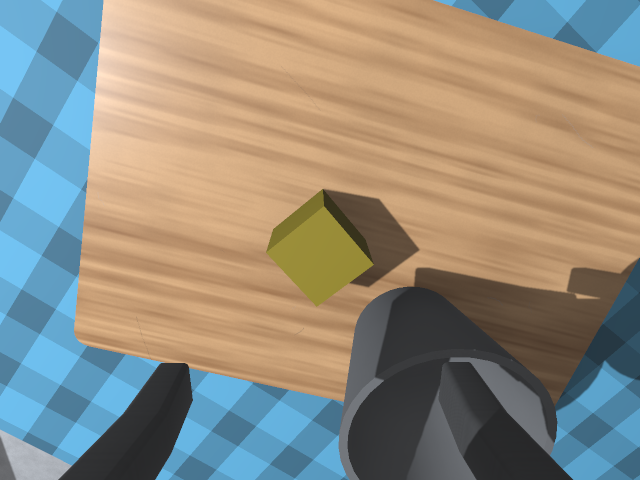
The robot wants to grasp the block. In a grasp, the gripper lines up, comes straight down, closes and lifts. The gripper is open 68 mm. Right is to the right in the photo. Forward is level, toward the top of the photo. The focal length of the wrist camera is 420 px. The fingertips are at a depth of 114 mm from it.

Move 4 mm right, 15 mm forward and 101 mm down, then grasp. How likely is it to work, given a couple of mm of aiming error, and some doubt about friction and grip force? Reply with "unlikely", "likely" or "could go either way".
unlikely

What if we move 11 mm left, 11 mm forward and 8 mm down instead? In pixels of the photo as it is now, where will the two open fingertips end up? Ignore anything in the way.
(155, 333) and (397, 333)

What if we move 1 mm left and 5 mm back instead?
(189, 398) and (435, 397)

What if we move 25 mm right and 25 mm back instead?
(285, 454) and (516, 453)

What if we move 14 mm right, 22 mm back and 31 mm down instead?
(261, 375) and (449, 375)

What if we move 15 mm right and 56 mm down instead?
(268, 290) and (439, 290)

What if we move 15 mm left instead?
(134, 384) and (384, 383)

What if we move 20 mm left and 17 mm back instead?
(127, 433) and (365, 432)

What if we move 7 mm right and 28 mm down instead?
(234, 327) and (436, 327)
